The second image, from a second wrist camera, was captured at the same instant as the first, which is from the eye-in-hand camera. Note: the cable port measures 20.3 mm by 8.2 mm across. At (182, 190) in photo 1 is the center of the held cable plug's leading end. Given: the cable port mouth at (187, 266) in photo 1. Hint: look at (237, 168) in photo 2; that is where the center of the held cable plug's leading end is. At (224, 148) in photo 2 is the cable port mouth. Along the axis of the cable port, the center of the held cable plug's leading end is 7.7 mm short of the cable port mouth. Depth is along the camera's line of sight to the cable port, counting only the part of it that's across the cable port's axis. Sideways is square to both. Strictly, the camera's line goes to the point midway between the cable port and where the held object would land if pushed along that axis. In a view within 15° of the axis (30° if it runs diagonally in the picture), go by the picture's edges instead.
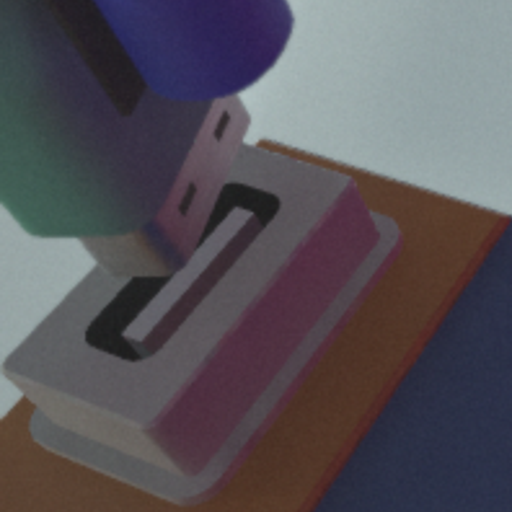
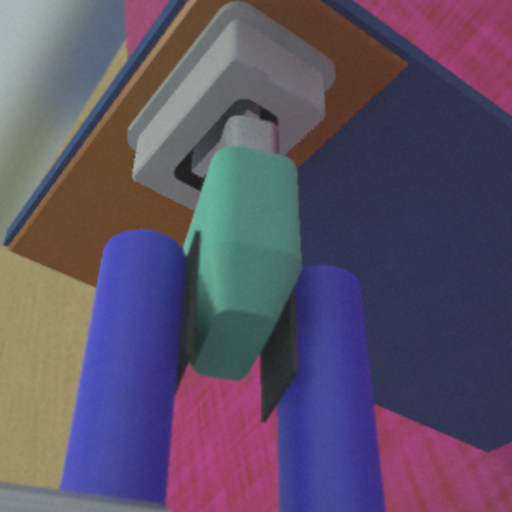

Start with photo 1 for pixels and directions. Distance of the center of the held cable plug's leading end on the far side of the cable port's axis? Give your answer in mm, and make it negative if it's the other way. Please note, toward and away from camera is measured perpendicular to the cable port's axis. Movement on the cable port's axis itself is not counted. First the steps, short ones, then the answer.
Photo 1: tip at (182, 190), cable port at (187, 266)
Photo 2: tip at (237, 168), cable port at (224, 148)
Let g be the gap along the axis, d the offset away from photo 1's camera, and s the offset to the right in photo 1
s ≈ 3.3 mm
In photo 1 it looks 6.3 mm out along the axis: 0.69 g + 0.72 d - 0.01 s = 6.3
In photo 2 it looks 2.8 mm out along the axis: 0.65 g - 0.65 d - 0.38 s = 2.8
Solving: g = 7.7 mm, d = 1.4 mm
So: 1.4
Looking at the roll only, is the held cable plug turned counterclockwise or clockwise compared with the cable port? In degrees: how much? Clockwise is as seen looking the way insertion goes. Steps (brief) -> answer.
Across its tip, its midline runs from (141, 191) to (223, 189)
Matched to the cable port, that would run from (150, 179) to (215, 201)
So it's rolled about 21° counterclockwise
So: Counterclockwise, 21°
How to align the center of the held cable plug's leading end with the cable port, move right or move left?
Left
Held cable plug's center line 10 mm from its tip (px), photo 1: (135, 120)
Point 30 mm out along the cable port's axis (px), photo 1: (30, 48)
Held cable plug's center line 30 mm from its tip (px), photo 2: (232, 334)
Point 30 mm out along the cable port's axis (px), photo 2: (217, 298)
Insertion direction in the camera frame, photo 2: [0.04, -0.77, 0.64]
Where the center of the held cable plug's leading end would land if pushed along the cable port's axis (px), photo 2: (238, 135)
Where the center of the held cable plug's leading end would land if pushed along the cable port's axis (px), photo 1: (214, 237)
